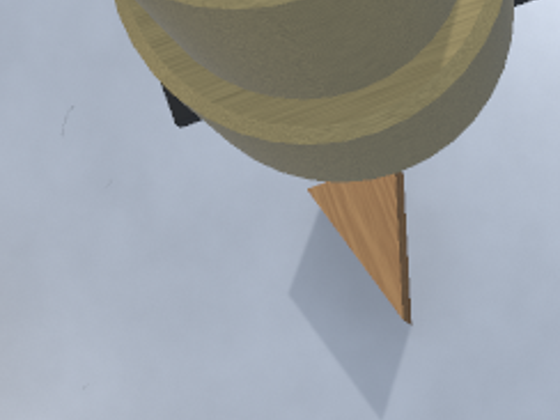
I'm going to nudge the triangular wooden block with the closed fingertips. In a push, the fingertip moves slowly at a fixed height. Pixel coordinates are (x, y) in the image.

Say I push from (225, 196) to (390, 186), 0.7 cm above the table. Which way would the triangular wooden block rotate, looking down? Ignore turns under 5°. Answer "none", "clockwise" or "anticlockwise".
clockwise
